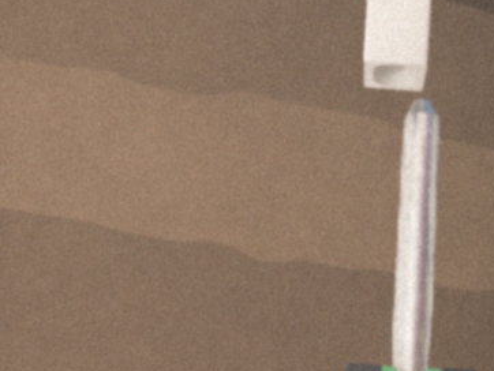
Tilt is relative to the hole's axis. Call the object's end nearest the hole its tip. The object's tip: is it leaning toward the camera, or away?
away
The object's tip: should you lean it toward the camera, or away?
toward
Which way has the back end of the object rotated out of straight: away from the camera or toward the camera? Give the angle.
Toward the camera, 15°
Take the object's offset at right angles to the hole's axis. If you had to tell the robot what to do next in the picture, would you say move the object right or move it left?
I'd say move it left.
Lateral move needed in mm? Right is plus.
-5 mm
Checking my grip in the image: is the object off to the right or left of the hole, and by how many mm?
Right, 5 mm
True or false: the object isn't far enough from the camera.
False
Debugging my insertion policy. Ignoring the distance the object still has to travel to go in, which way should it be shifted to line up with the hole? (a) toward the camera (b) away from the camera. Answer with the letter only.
a
